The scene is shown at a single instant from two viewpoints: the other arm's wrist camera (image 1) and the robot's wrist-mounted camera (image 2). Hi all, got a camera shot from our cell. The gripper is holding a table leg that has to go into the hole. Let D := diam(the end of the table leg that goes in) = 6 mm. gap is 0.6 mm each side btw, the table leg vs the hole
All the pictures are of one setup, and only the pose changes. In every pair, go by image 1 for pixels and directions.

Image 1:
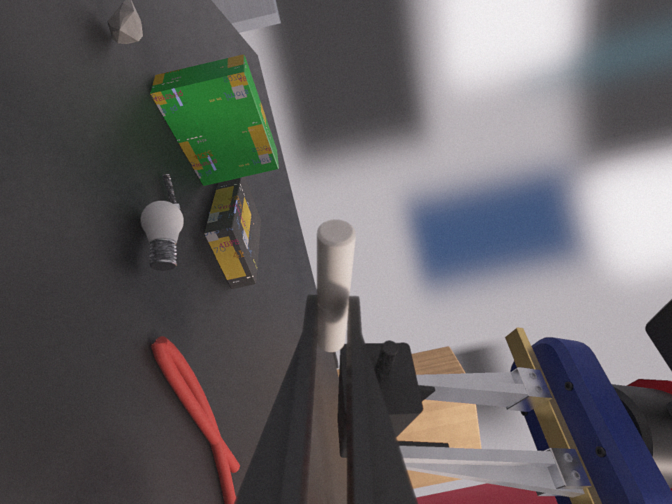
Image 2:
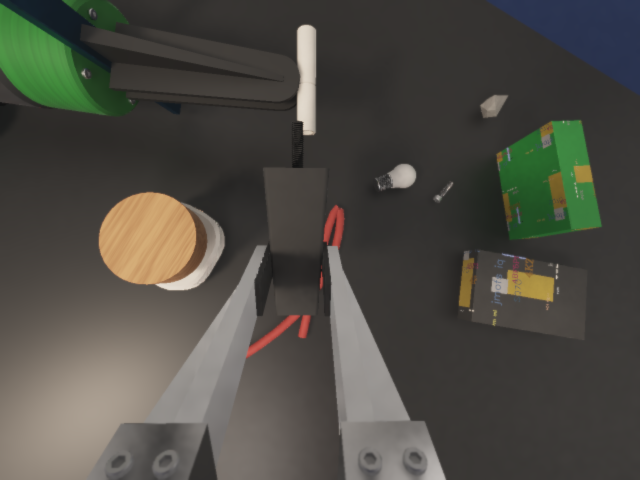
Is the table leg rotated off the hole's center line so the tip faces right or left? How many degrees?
Right, 3°

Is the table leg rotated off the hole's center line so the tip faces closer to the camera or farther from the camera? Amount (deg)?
Farther, 1°
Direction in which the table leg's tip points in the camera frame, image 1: [0.08, -0.68, -0.73]

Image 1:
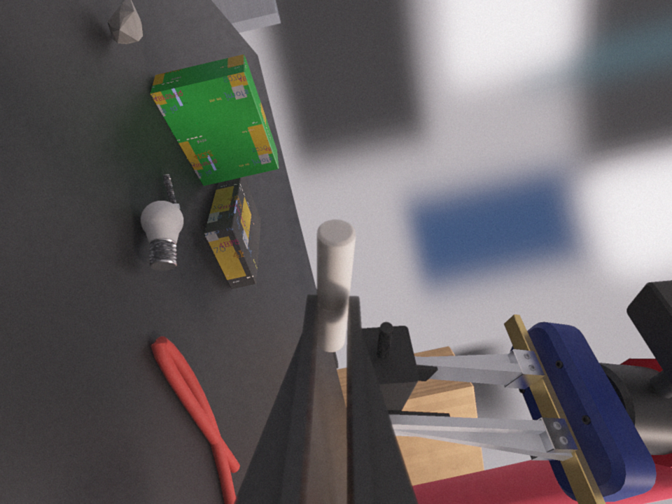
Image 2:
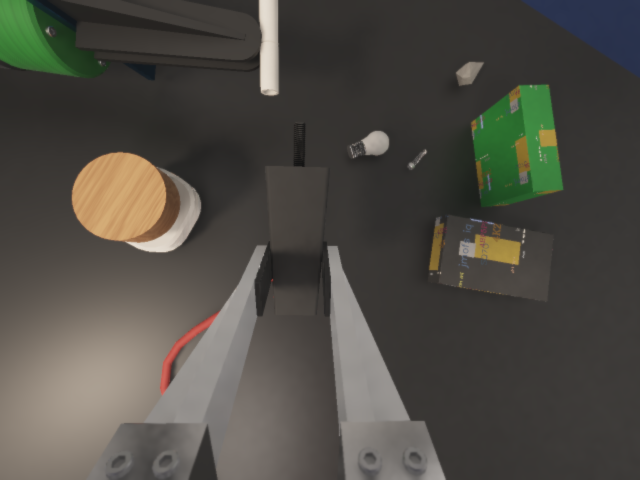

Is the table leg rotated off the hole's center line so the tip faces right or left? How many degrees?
Left, 3°

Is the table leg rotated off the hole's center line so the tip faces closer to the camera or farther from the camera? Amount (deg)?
0°
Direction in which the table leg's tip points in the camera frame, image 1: [-0.01, -0.69, -0.73]

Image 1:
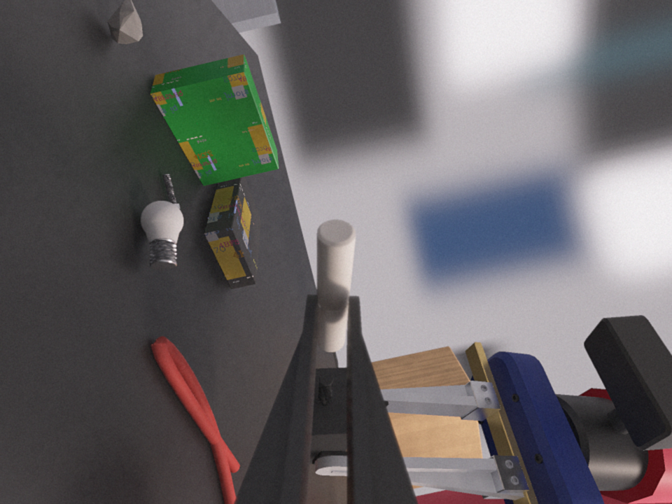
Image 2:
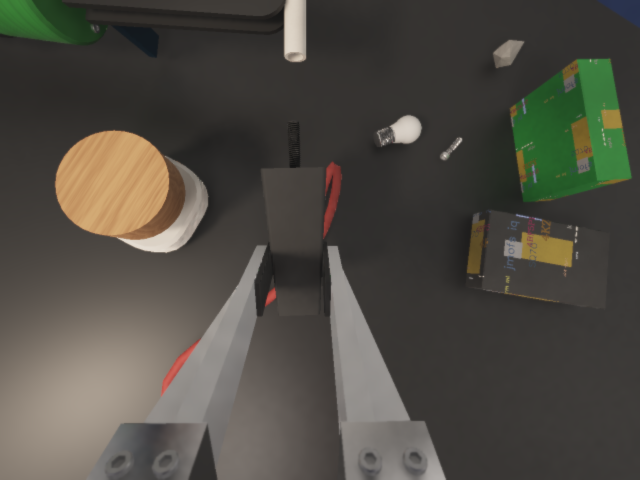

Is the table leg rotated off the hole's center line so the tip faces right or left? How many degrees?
Right, 1°

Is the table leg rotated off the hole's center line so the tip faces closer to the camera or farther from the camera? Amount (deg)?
Closer, 2°
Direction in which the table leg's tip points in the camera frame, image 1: [0.06, -0.65, -0.76]

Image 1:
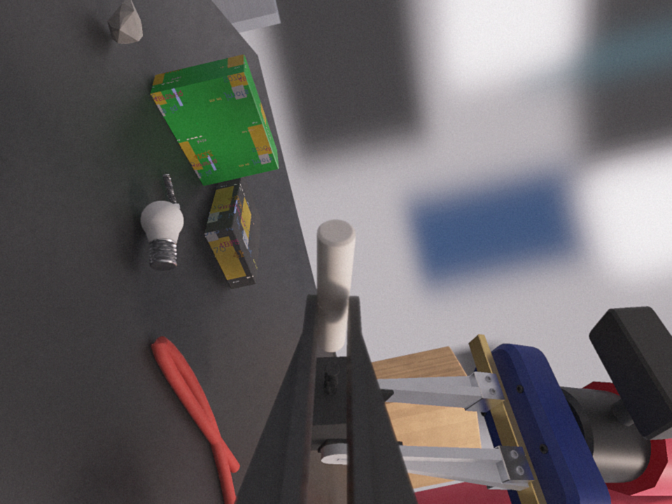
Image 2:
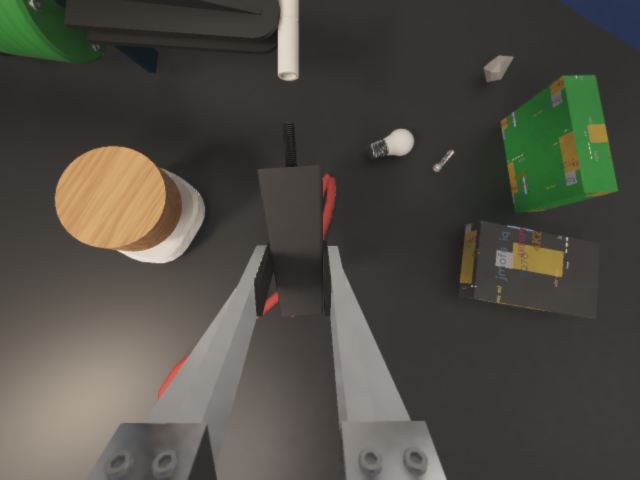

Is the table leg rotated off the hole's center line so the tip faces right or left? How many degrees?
Right, 1°

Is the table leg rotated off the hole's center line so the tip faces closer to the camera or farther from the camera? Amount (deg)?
Closer, 4°
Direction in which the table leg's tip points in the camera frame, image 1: [0.05, -0.62, -0.78]

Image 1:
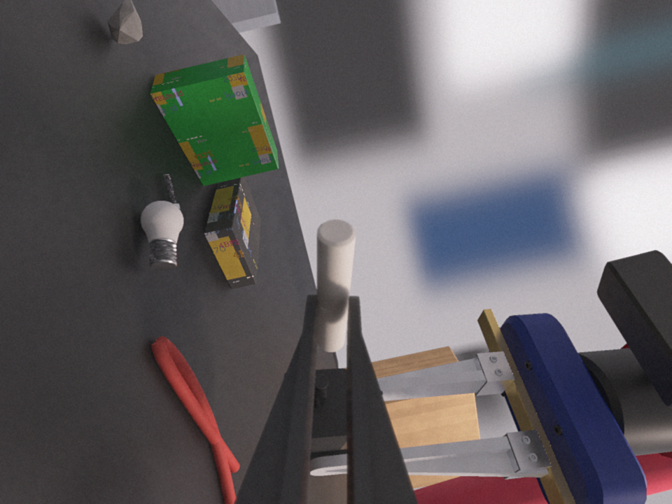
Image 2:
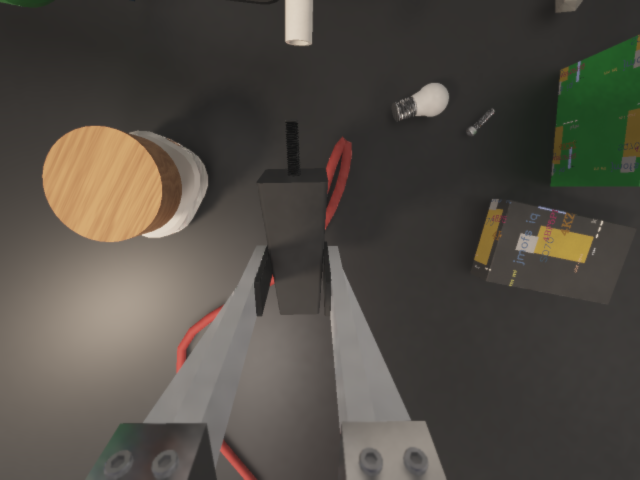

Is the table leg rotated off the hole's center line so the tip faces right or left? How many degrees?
Right, 3°

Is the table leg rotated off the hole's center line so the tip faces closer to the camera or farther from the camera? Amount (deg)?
Closer, 3°
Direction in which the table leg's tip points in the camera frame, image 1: [0.08, -0.64, -0.76]
